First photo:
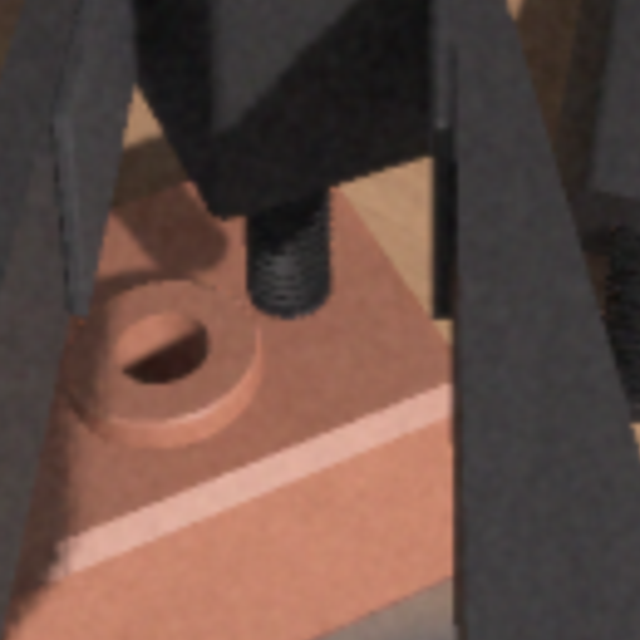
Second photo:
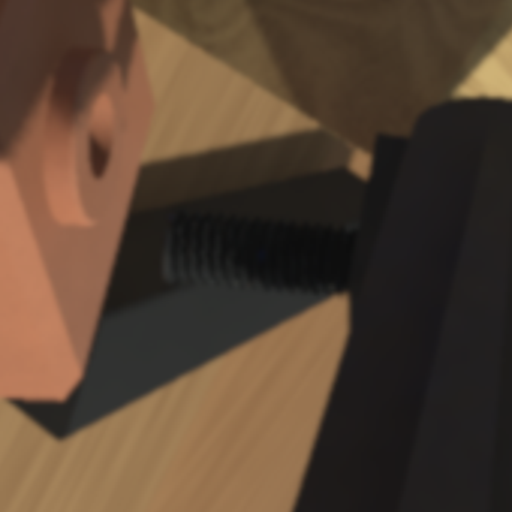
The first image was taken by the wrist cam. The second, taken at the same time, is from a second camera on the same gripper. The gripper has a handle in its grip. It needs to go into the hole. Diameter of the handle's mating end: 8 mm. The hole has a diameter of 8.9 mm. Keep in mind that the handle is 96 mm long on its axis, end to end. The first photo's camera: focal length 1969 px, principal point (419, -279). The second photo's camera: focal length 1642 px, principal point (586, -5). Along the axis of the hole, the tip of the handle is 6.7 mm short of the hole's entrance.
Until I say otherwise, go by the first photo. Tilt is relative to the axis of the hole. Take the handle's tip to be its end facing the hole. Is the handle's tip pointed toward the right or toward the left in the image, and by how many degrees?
Toward the left, 3°
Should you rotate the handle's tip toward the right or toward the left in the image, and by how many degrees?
Toward the right, 3°
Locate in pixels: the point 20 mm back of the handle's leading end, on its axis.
(284, 117)
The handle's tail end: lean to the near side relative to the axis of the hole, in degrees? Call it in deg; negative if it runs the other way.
1
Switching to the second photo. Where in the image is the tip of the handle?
(171, 245)
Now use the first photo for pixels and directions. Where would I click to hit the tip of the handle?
(289, 290)
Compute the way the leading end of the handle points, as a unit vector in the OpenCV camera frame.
[-0.01, 0.88, 0.47]
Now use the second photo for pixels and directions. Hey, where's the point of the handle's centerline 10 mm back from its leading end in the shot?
(265, 254)
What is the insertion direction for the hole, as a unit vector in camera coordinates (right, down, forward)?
[-1.00, -0.04, -0.01]
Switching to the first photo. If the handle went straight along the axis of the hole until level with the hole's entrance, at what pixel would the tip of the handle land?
(294, 344)
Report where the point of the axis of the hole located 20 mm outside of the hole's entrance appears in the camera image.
(139, 181)
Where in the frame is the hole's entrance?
(163, 348)
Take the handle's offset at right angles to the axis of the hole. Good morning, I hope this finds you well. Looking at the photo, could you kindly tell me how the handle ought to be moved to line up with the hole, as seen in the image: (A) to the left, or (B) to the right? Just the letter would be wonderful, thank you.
A
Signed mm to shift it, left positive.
12.1 mm
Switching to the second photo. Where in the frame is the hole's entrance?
(101, 136)
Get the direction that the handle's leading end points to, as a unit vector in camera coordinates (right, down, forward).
[-0.99, -0.10, -0.02]
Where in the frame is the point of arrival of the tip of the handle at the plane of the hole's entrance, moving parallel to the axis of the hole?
(107, 242)
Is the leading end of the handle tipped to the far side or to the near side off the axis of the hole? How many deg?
Near side, 1°
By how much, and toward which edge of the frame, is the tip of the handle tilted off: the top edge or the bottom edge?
3° toward the top edge
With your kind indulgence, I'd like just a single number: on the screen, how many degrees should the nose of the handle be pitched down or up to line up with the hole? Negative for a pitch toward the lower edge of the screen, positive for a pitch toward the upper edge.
-3°
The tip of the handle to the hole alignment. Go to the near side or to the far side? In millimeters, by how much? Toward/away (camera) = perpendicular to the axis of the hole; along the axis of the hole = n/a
Near side, 5.6 mm
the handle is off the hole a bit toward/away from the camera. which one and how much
away, 5.6 mm
